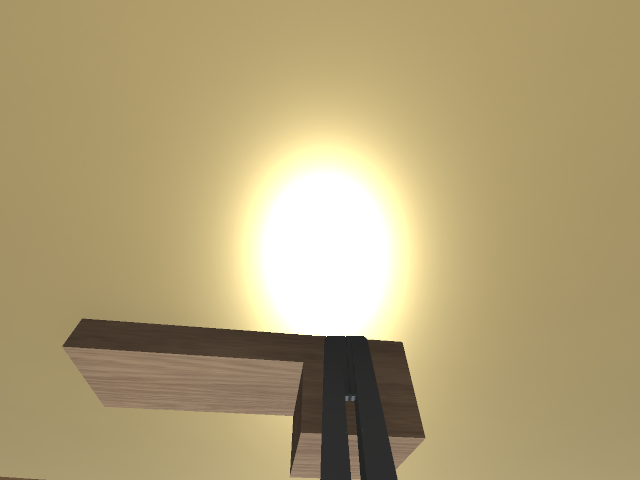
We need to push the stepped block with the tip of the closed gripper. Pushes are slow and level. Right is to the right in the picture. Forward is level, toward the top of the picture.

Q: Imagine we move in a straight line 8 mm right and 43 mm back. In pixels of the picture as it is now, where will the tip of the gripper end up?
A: [357, 390]

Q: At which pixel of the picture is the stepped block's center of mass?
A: [284, 394]

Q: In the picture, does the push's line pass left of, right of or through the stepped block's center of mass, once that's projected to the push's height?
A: Right of it

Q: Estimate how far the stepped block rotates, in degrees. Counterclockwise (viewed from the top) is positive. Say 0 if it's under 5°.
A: -22

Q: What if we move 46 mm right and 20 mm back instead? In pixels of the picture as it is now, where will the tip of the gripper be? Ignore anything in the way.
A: [450, 364]
